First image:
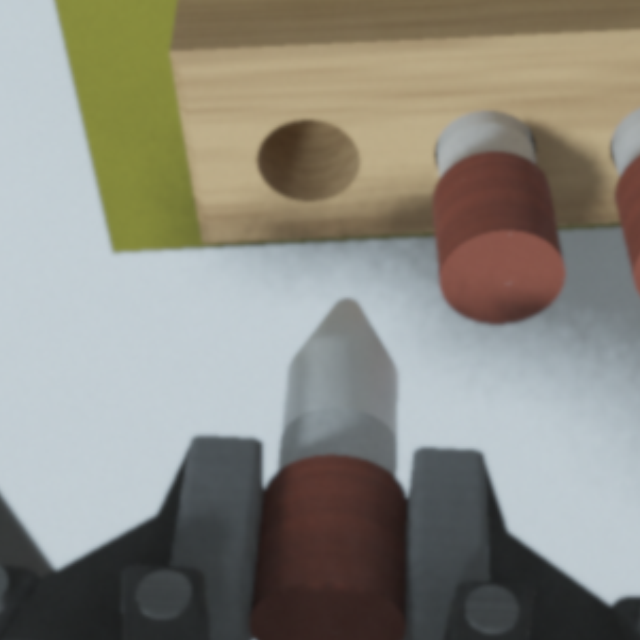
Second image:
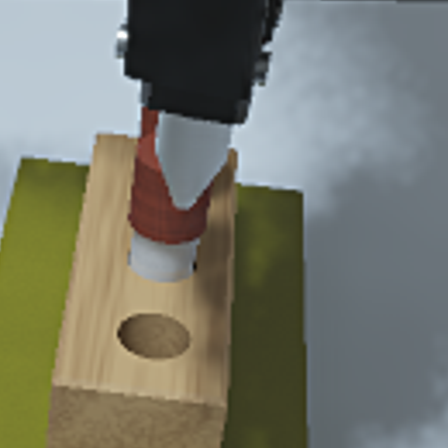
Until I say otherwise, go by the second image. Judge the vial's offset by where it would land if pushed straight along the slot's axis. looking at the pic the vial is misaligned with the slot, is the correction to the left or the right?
to the left

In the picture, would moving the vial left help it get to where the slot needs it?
Yes

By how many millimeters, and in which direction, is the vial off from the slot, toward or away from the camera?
4.5 mm away from the camera

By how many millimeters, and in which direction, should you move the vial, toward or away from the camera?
4.5 mm toward the camera

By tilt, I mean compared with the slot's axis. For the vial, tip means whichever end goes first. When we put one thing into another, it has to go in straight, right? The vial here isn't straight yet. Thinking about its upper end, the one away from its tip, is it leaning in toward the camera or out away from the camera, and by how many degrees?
In toward the camera, 3.0 degrees.

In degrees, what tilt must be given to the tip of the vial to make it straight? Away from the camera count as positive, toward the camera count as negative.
-3.0°
